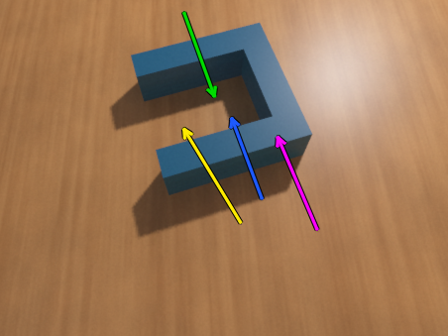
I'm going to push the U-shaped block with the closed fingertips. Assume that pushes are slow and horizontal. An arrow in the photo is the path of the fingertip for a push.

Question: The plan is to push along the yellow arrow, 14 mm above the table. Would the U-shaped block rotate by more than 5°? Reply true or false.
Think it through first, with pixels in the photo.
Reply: The push goes from (240, 222) to (184, 129).
In the photo, it goes mostly up.
The center of mass is at (228, 101).
The push's line passes left of the center of mass.
Pushing up, left of the center of mass, turns it clockwise.
Answer: true
